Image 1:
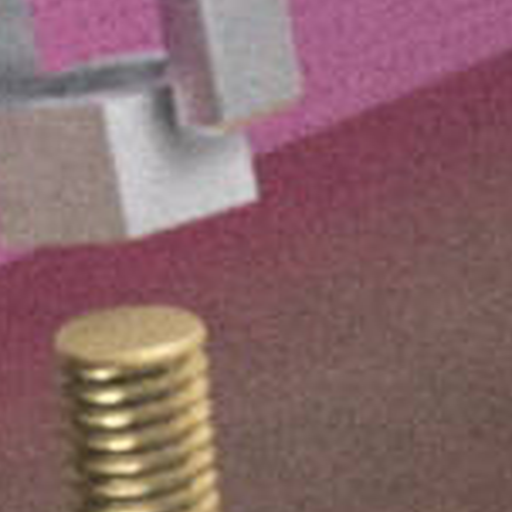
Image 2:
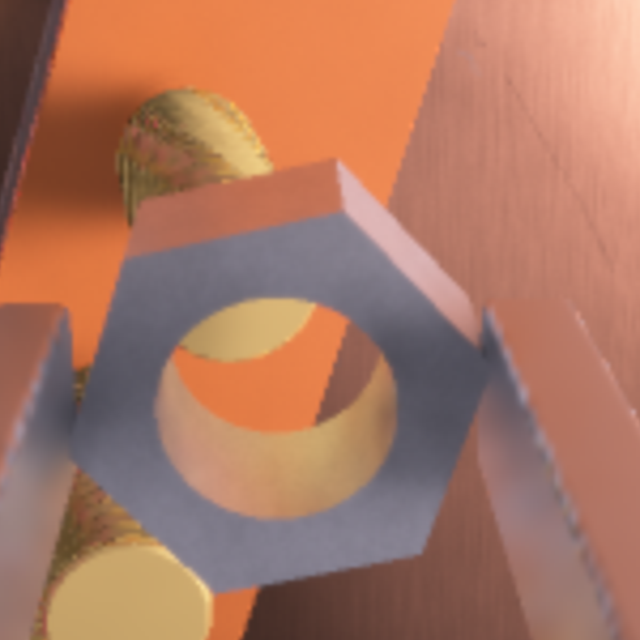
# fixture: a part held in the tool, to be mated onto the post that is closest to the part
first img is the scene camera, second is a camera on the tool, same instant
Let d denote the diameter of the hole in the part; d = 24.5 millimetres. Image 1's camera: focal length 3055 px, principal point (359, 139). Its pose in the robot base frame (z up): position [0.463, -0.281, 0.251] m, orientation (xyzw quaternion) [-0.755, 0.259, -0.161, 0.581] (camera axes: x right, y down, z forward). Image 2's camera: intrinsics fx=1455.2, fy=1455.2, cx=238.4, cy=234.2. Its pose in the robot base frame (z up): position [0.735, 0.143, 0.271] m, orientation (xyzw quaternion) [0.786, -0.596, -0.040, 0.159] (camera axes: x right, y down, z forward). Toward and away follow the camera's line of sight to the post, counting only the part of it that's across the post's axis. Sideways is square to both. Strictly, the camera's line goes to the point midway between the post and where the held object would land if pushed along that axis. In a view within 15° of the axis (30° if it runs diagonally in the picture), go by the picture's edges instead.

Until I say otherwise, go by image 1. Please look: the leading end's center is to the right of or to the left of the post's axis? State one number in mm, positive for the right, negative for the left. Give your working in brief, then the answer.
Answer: Leading end at (129, 209), post at (127, 329)
Gap along the axis ≈ 19.6 mm
Pushed straight on, it lands at (139, 332)
Its miss has a component of 11.1 px to the right
Scale that way ≈ 6.56 px/mm
Offset = 11.1 / 6.56 = 1.7 mm
Answer: 1.7
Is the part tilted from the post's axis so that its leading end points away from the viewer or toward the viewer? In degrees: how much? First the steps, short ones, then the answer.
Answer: Leading end at (129, 209)
20 mm back along its center line: (103, 81)
If it were straight, that would be at (118, 82)
The difference has a component of 3.2 px away from the viewer
At about 1.68 px/mm, that's 3.2 / 1.68 = 1.9 mm
Its rear end leans asin(1.9 / 20) = 5° that way, so its leading end points toward the viewer
Answer: 5° toward
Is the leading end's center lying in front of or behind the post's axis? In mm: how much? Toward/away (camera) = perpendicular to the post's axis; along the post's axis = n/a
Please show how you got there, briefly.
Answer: Image 1: leading end at (129, 209), post at (127, 329)
Image 2: leading end at (275, 336), post at (233, 280)
Let g be the gap along the axis, d the offset away from image 1's camera, and s the offset to the right in image 1
s ≈ 1.7 mm
In image 1 it looks 17.9 mm out along the axis: 0.94 g + 0.33 d = 17.9
In image 2 it looks 7.7 mm out along the axis: 0.35 g - 0.85 d - 0.38 s = 7.7
Solving: g = 19.6 mm, d = -1.7 mm
Answer: 1.7 mm in front
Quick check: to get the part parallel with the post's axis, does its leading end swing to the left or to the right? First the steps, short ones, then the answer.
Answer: Leading end at (129, 209)
20 mm back along its center line: (103, 81)
If it were straight, that would be at (118, 82)
The difference has a component of 14.8 px to the left
At about 6.72 px/mm, that's 14.8 / 6.72 = 2.2 mm
Its rear end leans asin(2.2 / 20) = 6° that way, so its leading end points to the right
Answer: left
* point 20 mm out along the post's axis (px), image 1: (117, 205)
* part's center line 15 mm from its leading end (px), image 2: (276, 389)
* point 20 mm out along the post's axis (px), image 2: (255, 337)
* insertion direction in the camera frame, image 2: [-0.13, -0.30, 0.95]
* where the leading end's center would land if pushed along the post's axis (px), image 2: (252, 280)
